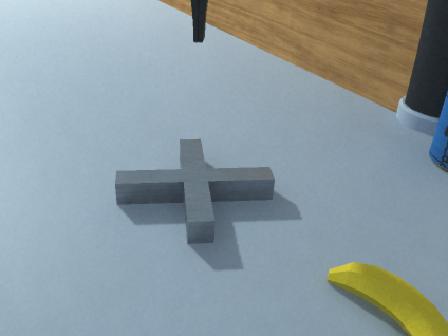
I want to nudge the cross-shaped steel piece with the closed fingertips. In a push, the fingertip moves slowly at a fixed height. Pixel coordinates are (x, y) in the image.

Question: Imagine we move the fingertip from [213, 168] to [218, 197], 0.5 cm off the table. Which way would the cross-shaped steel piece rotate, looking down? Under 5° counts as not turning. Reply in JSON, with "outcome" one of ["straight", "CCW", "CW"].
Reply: {"outcome": "CW"}
